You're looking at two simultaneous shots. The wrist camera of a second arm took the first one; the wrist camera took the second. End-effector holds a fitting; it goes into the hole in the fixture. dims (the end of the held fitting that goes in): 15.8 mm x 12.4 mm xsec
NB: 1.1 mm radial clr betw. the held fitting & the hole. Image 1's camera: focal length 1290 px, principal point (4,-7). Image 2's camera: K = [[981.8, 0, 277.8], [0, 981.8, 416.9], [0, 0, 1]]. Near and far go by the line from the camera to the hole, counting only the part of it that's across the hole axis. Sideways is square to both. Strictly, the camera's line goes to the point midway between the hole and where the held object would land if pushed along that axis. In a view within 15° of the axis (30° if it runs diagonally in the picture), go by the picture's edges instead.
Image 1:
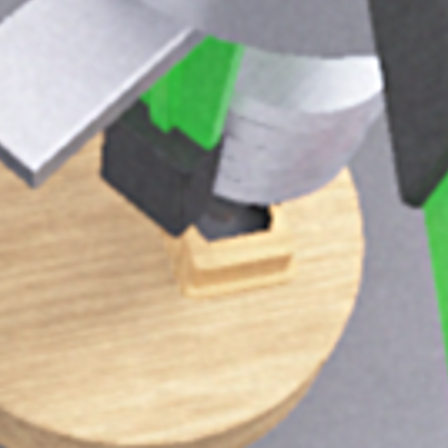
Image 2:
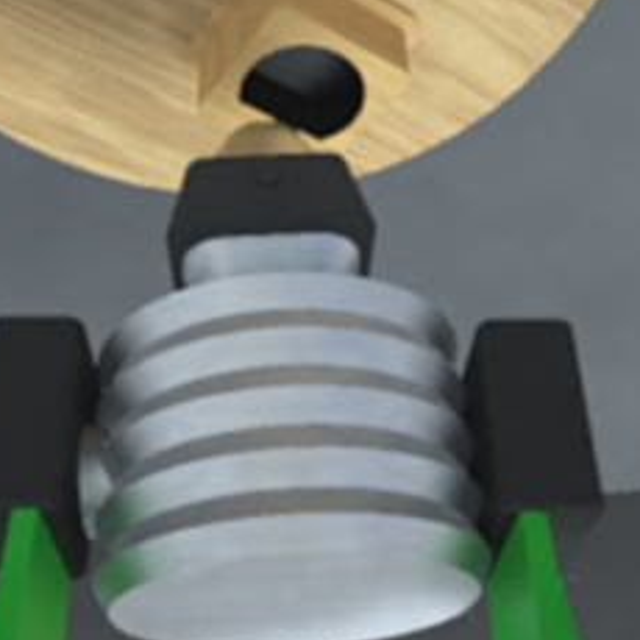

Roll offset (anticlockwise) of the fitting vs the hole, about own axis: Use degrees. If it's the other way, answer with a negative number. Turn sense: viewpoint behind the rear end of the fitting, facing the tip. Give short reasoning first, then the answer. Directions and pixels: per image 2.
Across its tip, its midline runs from (223,149) to (302,146)
Matched to the hole, that would run from (229,134) to (295,161)
So it's rolled about 33° anticlockwise
Answer: 33
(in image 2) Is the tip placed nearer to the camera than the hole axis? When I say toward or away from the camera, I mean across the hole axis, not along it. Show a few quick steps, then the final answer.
Image 2: tip at (263,148), hole at (302,97)
Image 1: tip at (211,190), hole at (231,214)
Let g be the gap along the axis, d the offset away from image 2's camera, and s the offset to the right in image 2
s ≈ -5.5 mm
In image 2 it looks 6.1 mm out along the axis: 0.68 g + 0.73 d + 0.02 s = 6.1
In image 1 it looks -5.5 mm across the axis (right is positive): 0.93 d + 0.36 s = -5.5
Solving: g = 13.2 mm, d = -3.8 mm
Answer: Yes
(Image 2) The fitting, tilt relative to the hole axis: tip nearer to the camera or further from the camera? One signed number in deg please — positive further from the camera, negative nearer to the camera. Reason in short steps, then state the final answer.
If it were straight, the fitting would be seen about 45° from end-on
It's seen about 49° from end-on
Its rear end leans 49 - 45 = 4° further from the camera, so its tip points nearer to the camera
Answer: -4
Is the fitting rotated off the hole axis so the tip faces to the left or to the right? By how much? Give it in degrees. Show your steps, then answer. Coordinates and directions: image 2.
Tip at (263,148)
50 mm back along its center line: (287,506)
If it were straight, that would be at (267,496)
The difference has a component of 19.4 px to the right
At about 9.3 px/mm, that's 19.4 / 9.3 = 2.1 mm
Its rear end leans asin(2.1 / 50) = 2° that way, so its tip points to the left
Answer: Left, 2°
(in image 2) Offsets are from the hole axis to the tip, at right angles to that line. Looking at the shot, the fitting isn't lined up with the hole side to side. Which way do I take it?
Right
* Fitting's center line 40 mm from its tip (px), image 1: (260,85)
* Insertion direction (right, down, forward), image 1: [-0.02, 0.62, 0.79]
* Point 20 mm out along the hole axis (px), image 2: (306,206)
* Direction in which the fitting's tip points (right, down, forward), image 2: [-0.06, -0.90, 0.43]
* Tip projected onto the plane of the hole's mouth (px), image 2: (262,77)
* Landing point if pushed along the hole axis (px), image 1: (202,220)
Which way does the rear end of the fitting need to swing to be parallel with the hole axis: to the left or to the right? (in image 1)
Left
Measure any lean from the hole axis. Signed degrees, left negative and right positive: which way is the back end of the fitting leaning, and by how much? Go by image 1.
+4°
